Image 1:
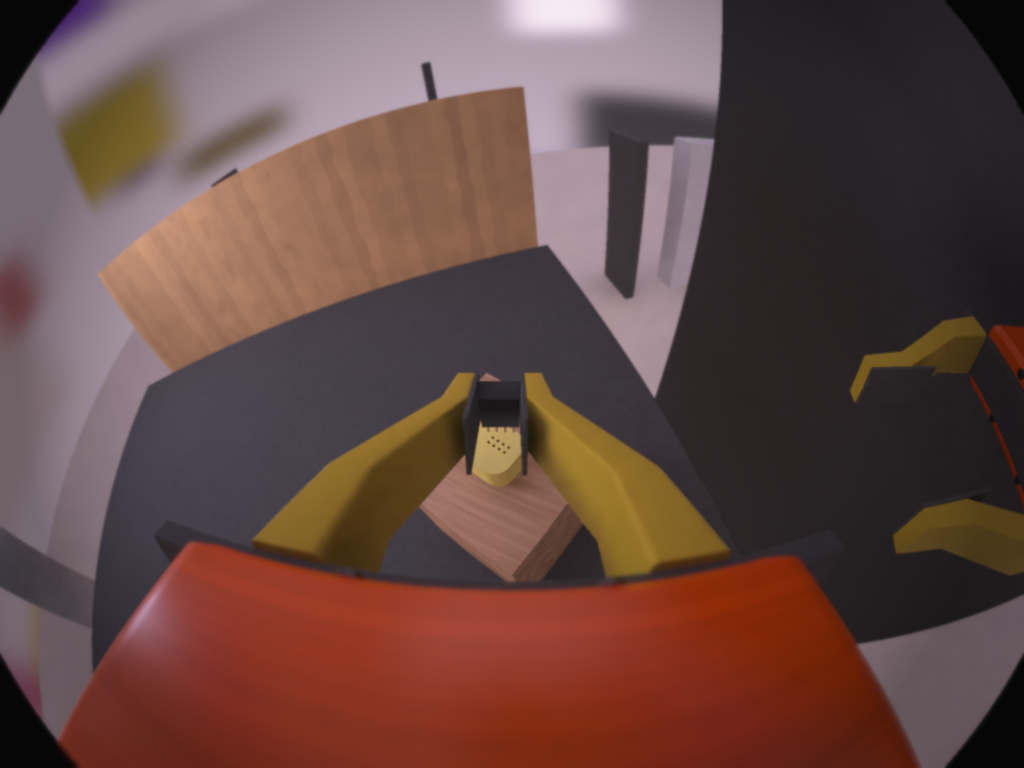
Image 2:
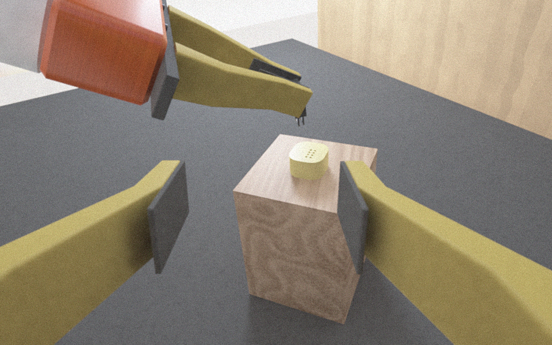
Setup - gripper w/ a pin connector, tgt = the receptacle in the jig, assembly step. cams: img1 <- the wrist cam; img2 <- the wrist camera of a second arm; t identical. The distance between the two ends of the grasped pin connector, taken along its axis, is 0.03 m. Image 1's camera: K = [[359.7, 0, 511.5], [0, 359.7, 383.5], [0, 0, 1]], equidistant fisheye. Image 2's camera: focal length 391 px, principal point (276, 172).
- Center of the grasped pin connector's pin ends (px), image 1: (501, 427)
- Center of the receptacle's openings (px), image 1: (498, 444)
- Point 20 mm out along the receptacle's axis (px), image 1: (492, 424)
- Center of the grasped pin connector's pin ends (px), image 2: (299, 121)
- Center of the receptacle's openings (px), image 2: (310, 153)
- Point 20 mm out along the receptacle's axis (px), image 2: (310, 130)
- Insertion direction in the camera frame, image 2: [0.07, 0.83, 0.56]
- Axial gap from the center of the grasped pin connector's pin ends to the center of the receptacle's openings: 32.6 mm
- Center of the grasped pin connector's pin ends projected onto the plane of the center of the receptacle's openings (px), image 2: (300, 159)
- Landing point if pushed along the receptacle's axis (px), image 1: (509, 461)

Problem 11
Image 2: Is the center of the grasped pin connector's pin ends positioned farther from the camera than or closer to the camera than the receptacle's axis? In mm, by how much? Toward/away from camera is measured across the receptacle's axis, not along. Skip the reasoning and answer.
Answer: Closer, 8.5 mm

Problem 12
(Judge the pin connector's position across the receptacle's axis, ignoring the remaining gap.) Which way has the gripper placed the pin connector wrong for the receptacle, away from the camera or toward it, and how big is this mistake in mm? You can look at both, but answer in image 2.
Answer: Toward the camera, 8.5 mm.

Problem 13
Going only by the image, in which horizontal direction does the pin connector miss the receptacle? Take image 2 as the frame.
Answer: Leftward

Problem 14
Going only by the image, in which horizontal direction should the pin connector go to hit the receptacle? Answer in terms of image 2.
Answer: Rightward

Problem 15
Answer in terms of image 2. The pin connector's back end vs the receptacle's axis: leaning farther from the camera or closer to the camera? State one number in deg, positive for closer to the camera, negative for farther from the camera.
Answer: 8

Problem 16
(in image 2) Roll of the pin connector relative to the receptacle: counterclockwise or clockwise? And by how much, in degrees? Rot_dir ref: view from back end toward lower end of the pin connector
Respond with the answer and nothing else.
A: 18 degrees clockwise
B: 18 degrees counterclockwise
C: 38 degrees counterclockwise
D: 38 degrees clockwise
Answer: C

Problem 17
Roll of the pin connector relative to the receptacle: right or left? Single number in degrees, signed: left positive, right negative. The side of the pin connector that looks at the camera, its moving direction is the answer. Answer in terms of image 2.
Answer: -38
